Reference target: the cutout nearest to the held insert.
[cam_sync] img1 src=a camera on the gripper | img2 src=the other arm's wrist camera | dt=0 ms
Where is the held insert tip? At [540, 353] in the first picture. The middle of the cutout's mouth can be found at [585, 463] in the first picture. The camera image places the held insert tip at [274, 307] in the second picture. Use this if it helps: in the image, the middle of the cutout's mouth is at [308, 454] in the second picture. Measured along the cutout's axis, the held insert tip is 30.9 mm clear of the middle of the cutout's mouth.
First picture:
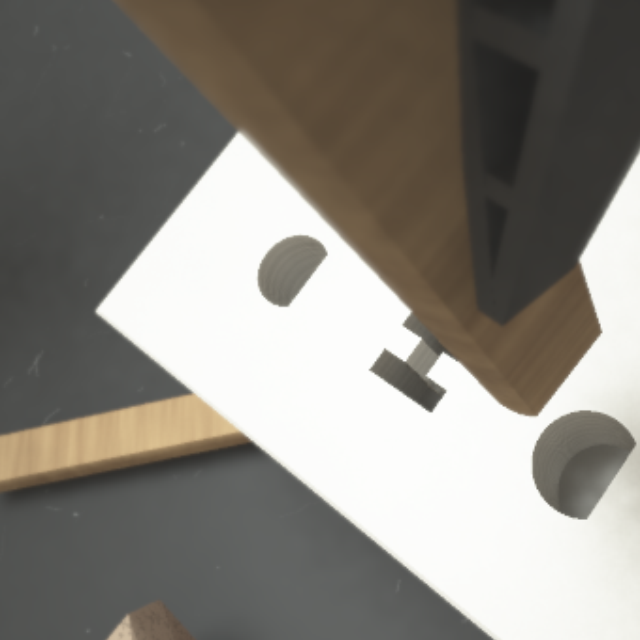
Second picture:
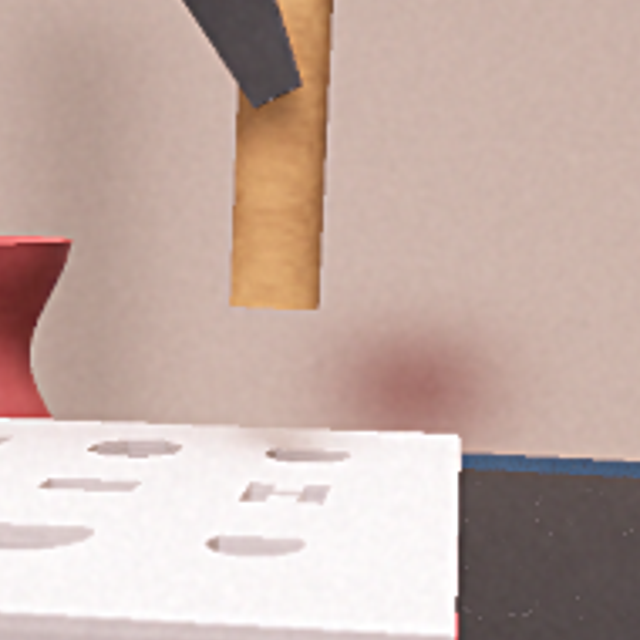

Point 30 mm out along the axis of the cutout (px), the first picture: [553, 419]
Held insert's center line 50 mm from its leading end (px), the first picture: [442, 186]
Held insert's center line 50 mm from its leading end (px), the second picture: [285, 46]
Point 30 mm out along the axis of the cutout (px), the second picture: [310, 309]
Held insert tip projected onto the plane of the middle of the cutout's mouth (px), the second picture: [272, 459]
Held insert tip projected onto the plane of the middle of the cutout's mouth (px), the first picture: [574, 410]

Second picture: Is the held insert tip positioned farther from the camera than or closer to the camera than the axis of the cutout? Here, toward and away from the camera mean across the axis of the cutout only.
Closer

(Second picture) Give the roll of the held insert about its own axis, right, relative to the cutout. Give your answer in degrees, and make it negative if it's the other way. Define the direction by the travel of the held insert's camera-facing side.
-4

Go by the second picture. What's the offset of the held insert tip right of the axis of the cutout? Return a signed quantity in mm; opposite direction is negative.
-7.3

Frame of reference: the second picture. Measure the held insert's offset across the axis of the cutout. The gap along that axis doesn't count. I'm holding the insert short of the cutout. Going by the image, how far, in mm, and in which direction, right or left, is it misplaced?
7.3 mm, left

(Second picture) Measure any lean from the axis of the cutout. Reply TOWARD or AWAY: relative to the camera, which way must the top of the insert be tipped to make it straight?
TOWARD

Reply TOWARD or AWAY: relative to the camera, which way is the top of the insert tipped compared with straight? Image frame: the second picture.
AWAY

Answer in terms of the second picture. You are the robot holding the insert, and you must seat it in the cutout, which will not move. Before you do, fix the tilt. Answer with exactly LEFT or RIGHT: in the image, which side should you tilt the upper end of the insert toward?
LEFT

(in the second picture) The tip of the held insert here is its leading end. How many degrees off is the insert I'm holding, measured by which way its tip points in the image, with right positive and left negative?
-2°
